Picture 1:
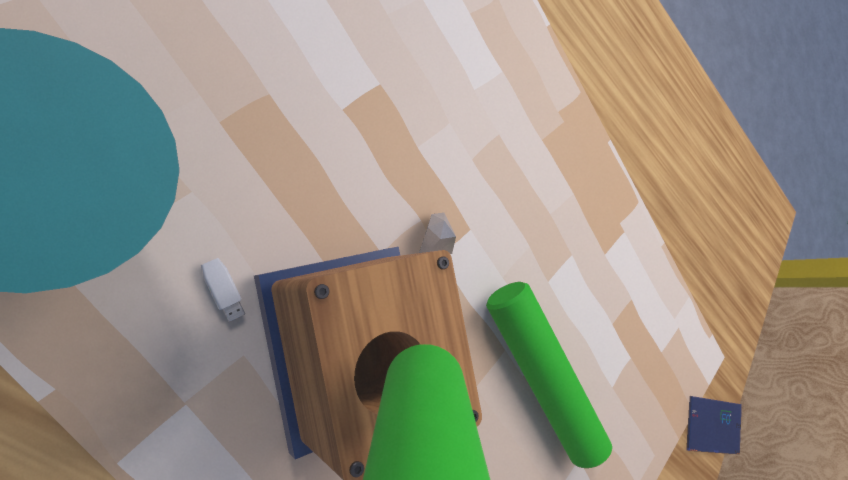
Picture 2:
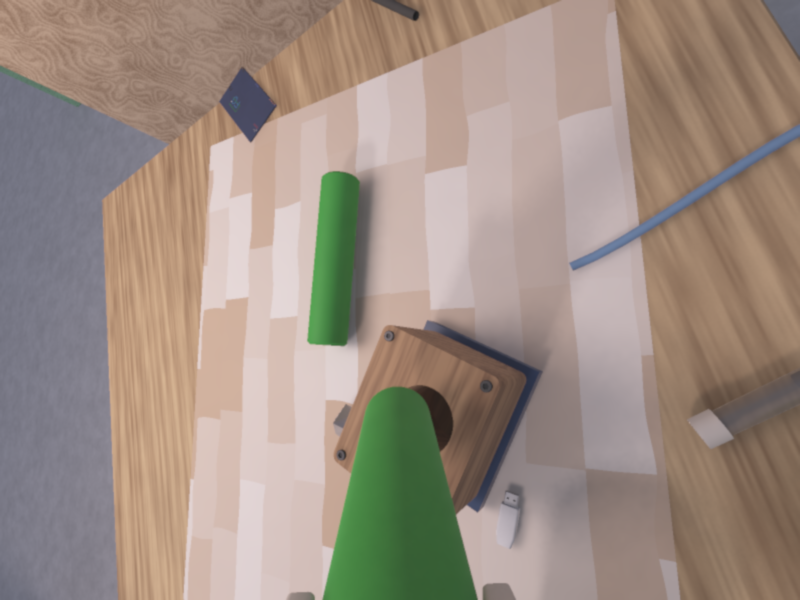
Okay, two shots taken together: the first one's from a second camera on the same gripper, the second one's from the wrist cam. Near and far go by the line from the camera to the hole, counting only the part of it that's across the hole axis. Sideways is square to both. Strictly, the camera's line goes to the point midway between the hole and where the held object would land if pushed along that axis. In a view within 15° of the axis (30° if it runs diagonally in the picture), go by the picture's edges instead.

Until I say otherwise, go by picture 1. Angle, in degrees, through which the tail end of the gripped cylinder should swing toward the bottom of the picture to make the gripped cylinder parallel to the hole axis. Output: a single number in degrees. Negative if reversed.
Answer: -18
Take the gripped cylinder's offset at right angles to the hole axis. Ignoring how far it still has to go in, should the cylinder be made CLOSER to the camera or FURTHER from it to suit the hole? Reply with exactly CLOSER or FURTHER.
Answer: CLOSER
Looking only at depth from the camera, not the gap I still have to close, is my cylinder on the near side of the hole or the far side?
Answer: It's on the far side.
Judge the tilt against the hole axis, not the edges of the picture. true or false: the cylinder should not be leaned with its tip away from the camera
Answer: true
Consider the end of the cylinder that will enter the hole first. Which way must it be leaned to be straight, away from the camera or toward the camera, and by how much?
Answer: Toward the camera, 26°
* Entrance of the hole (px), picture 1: [392, 373]
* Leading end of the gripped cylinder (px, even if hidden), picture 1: [424, 381]
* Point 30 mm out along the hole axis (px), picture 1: [431, 386]
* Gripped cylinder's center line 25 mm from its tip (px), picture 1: [425, 407]
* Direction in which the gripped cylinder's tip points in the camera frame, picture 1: [0.00, -0.05, 1.00]
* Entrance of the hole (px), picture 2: [420, 420]
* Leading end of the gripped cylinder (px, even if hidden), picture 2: [397, 417]
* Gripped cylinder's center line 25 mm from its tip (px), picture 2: [397, 439]
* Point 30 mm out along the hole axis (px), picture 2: [389, 430]
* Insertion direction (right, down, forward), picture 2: [0.49, 0.13, 0.86]
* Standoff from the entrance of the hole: 17.4 mm
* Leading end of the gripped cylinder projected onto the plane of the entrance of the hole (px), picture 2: [414, 412]
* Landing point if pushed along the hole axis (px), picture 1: [403, 374]
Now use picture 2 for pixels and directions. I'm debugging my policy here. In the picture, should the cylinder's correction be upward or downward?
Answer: Downward
